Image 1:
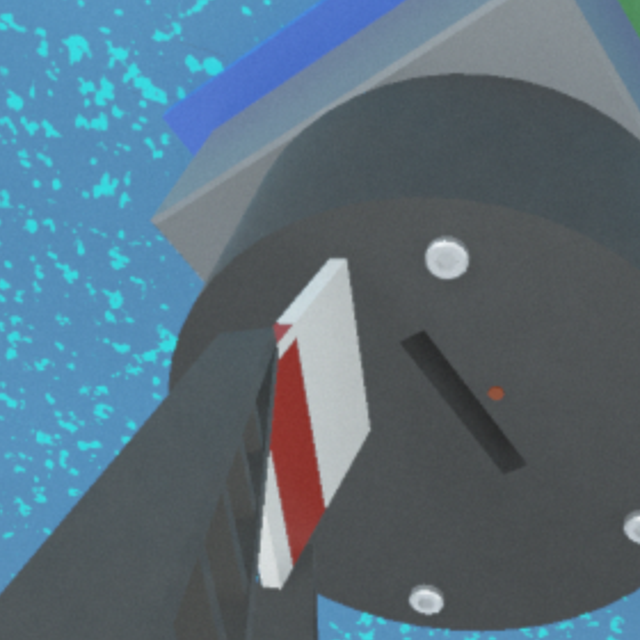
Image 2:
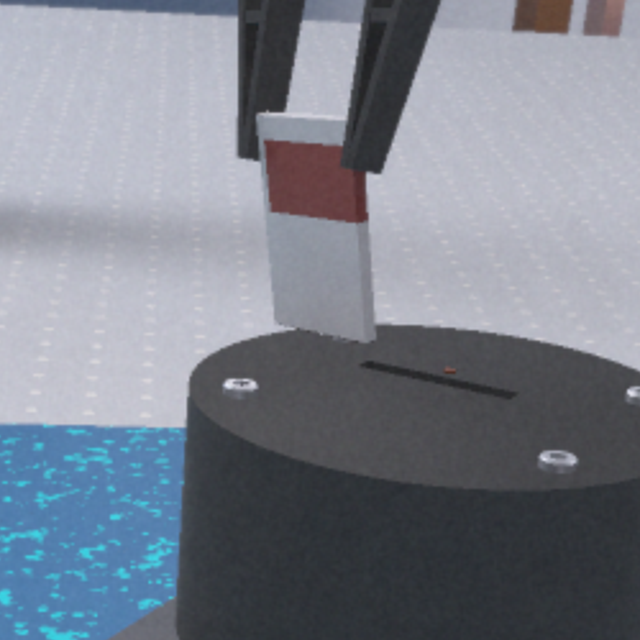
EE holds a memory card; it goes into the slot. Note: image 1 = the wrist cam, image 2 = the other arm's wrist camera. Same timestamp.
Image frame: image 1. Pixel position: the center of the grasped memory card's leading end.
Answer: (351, 347)
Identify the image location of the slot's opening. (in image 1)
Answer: (465, 405)
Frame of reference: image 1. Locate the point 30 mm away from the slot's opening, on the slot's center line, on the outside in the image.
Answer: (439, 574)
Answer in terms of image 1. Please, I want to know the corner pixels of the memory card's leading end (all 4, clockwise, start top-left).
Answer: (330, 258), (346, 258), (370, 429), (355, 428)
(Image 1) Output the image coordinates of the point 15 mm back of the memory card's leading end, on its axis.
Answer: (310, 407)
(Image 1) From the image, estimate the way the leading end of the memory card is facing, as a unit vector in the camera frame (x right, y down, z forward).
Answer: [0.31, -0.47, 0.83]
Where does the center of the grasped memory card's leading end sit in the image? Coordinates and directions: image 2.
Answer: (324, 332)
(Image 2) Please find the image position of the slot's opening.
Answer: (437, 379)
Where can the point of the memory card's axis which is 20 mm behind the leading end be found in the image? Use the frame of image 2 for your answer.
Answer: (313, 199)
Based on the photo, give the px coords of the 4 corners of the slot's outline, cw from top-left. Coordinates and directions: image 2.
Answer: (357, 366), (367, 360), (519, 393), (510, 399)
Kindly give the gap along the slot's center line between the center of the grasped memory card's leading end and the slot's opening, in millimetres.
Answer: 5.1
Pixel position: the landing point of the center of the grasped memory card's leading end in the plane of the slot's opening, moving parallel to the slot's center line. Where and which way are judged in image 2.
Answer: (320, 364)
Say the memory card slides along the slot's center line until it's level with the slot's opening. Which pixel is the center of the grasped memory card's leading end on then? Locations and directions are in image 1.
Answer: (358, 324)
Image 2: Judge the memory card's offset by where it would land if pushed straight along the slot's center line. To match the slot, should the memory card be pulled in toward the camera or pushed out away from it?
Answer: Pulled in
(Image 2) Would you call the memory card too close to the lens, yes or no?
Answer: No
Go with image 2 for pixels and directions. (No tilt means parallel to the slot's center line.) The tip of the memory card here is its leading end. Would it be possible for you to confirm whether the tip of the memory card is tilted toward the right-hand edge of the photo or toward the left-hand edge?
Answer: It is tilted toward the right-hand edge.
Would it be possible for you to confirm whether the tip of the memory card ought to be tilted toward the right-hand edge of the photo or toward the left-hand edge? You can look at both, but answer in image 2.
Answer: It ought to be tilted toward the left-hand edge.
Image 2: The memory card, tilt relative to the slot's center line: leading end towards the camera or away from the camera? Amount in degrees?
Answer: 2° towards
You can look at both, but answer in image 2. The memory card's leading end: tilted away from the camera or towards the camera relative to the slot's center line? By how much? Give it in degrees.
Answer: 2° towards
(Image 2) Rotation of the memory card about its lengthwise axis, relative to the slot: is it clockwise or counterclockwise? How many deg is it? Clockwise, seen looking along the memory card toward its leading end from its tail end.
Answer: 27° clockwise
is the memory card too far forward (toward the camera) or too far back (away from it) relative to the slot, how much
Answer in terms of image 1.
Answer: too far forward, 9.1 mm
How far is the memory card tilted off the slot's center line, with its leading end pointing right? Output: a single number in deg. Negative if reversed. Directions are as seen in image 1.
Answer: 8
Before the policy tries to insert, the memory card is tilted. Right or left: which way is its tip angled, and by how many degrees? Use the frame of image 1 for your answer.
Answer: Right, 8 degrees
